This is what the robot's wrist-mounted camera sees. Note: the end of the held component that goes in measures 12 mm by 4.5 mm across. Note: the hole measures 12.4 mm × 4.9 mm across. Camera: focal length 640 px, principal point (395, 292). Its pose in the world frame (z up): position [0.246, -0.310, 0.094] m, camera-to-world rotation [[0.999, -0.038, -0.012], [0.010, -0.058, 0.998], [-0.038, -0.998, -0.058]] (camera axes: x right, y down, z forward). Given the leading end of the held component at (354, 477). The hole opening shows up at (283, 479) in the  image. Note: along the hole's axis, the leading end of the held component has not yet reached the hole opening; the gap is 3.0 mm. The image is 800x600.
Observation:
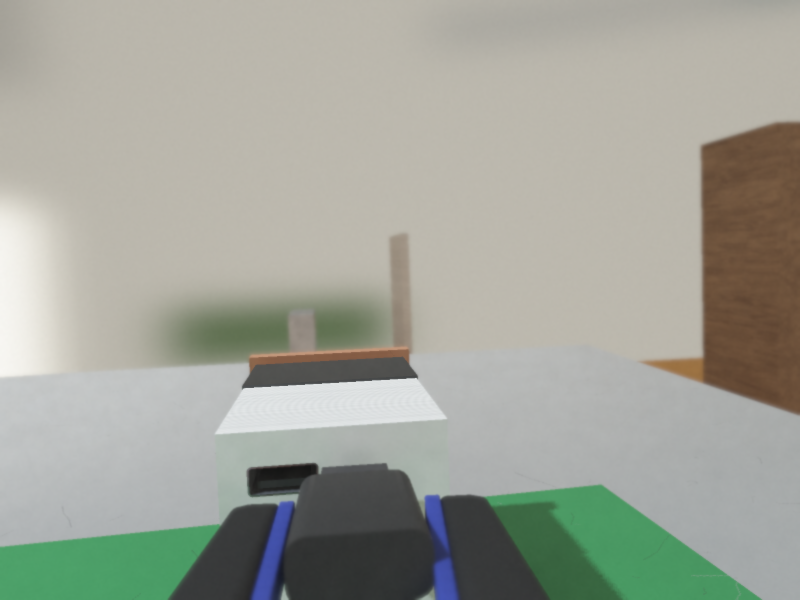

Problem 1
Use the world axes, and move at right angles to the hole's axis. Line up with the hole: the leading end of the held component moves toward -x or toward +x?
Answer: -x
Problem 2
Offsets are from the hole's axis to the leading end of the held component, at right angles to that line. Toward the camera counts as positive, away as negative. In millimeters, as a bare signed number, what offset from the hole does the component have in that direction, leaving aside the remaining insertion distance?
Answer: 2
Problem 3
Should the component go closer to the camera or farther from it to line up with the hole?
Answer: Farther
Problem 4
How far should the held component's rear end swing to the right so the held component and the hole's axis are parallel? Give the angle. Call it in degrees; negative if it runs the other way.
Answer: 1.8
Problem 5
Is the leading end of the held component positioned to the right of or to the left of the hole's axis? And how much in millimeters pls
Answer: right, 13 mm
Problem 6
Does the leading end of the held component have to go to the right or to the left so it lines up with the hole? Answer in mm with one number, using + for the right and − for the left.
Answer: -13
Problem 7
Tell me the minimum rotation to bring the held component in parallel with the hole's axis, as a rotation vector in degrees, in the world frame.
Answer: [4, 0, 1]
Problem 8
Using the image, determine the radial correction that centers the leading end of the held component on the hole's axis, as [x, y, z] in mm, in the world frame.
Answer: [-13.1, -1.6, -0.6]
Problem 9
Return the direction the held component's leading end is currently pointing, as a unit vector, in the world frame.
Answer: [-0.09, 0.99, -0.07]
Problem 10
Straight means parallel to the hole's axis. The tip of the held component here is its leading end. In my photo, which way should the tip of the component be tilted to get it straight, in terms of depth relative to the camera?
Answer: Toward the camera
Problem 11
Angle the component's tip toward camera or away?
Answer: toward
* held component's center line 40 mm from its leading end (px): (360, 567)
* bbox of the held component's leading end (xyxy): [321, 462, 388, 491]
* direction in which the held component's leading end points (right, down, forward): [-0.08, 0.01, 1.00]
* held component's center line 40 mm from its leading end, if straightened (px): (369, 589)
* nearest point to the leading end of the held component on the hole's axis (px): (282, 485)
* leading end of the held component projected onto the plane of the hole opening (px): (354, 471)
